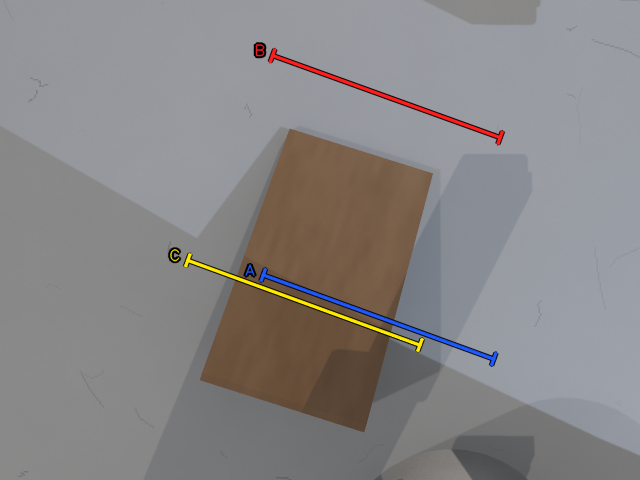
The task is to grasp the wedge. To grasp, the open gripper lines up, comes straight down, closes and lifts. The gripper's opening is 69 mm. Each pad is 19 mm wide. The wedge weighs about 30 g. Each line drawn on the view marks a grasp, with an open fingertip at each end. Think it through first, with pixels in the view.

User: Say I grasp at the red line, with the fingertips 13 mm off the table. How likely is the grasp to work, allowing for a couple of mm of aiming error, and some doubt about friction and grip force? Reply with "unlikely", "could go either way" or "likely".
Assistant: Open fingertips: (272, 55) and (500, 137)
Way in: clear.
Between the pads: nothing. They close 38 mm to the side of it.
Answer: unlikely
